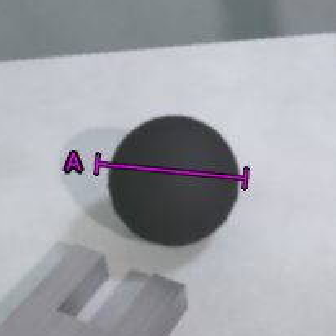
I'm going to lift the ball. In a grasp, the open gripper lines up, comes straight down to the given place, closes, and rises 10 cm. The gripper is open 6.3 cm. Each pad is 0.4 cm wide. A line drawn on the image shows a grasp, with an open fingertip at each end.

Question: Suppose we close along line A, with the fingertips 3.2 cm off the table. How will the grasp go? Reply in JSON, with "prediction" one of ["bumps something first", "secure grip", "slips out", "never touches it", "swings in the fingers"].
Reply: {"prediction": "secure grip"}
